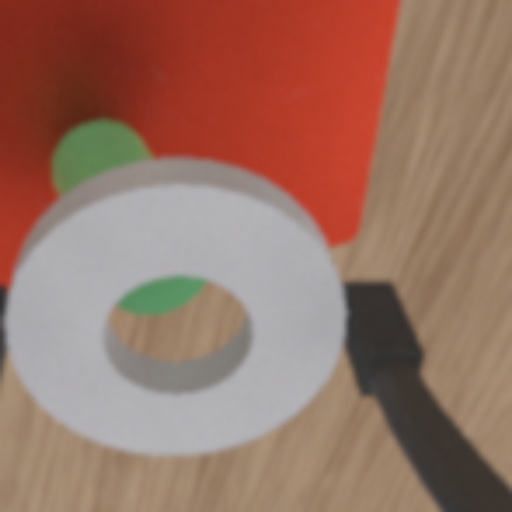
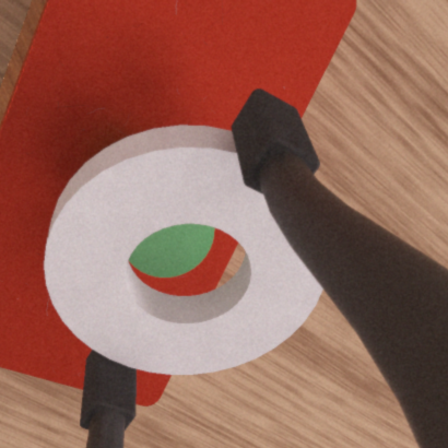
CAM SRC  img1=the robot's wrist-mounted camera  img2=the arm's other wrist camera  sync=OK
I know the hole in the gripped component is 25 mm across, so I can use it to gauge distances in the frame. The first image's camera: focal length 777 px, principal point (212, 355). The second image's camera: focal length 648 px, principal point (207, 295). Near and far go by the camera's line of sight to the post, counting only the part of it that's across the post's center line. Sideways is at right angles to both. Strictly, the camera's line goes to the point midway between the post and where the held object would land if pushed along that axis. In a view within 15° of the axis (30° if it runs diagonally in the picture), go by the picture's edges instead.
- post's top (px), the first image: (160, 268)
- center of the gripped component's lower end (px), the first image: (176, 306)
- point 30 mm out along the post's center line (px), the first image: (223, 374)
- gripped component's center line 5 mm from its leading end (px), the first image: (177, 323)
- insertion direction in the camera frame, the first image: [-0.37, -0.62, 0.69]
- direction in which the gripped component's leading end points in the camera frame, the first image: [-0.07, -0.63, 0.77]
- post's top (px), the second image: (168, 233)
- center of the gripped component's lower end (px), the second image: (186, 250)
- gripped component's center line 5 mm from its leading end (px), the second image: (187, 264)
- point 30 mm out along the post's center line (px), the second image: (200, 287)
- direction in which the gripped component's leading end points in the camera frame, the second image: [-0.07, -0.63, 0.77]
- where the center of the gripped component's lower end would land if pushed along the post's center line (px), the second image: (178, 236)
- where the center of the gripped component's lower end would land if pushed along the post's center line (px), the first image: (160, 279)
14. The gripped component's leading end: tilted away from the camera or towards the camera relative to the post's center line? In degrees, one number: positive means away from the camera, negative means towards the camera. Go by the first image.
+9
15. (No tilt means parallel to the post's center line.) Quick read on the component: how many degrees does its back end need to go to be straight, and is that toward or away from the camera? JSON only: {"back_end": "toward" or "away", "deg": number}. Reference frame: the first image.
{"back_end": "away", "deg": 9}
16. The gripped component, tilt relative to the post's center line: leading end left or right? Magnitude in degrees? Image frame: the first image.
right, 15 degrees
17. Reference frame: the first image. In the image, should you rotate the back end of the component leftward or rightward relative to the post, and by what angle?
Rightward, 15°
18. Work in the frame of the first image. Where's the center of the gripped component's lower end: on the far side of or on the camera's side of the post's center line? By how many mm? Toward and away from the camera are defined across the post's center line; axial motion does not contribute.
far side, 2.3 mm
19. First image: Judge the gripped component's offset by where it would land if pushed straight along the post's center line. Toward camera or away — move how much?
2.3 mm toward the camera.
